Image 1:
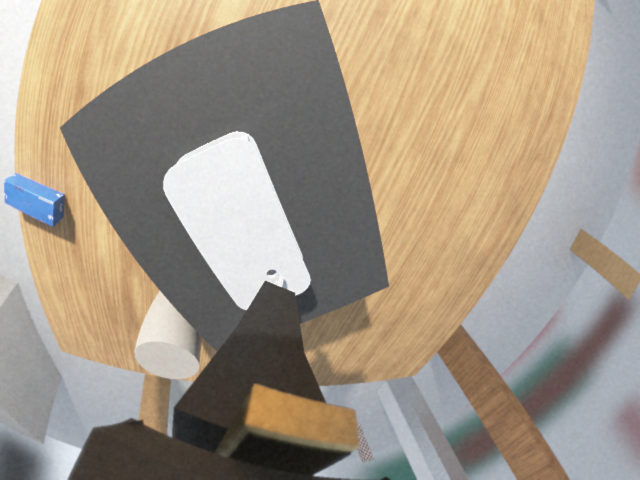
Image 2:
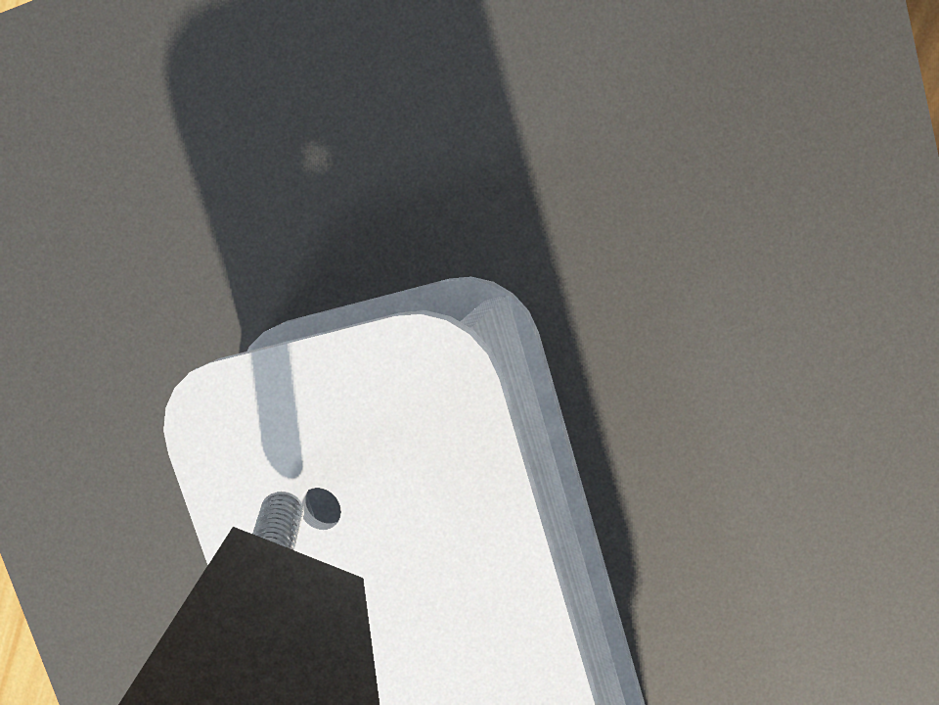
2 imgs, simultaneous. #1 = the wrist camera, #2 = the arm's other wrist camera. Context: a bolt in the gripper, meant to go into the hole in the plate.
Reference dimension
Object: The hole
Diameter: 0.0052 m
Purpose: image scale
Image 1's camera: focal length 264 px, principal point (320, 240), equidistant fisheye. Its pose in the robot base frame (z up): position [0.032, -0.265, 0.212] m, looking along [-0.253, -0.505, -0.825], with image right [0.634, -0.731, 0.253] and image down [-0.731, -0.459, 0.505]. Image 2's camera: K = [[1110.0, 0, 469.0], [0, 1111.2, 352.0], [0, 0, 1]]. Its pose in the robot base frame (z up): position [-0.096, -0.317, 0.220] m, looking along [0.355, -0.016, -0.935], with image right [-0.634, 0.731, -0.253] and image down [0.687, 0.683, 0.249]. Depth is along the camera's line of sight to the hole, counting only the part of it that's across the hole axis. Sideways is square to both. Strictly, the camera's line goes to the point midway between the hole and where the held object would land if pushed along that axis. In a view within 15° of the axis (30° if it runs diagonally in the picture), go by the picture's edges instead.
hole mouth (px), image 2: (319, 508)
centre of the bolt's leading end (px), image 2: (283, 508)
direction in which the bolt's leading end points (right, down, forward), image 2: [0.00, -0.39, 0.92]
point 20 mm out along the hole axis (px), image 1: (276, 301)
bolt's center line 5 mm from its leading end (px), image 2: (276, 532)
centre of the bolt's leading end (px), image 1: (279, 277)
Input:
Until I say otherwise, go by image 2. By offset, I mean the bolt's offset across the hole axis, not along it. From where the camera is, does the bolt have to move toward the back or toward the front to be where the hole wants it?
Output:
front
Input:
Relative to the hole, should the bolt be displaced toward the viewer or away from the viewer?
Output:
Toward the viewer
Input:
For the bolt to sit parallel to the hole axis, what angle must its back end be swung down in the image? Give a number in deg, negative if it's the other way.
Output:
-16.3
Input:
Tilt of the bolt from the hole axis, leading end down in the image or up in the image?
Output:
up
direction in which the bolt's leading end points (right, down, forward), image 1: [0.00, -0.39, 0.92]
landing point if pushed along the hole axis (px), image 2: (293, 499)
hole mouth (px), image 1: (271, 273)
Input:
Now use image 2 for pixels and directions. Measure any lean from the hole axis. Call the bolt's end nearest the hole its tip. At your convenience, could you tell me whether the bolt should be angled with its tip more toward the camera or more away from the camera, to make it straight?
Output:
Toward
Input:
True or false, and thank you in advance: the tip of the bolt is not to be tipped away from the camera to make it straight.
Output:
True
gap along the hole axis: 2.9 mm
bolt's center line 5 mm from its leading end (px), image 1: (277, 283)
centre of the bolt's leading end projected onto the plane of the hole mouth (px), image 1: (278, 274)
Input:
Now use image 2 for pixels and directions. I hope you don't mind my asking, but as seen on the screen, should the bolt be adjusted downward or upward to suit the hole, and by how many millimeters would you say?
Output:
Downward, 2.9 mm
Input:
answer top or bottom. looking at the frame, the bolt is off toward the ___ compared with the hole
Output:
top
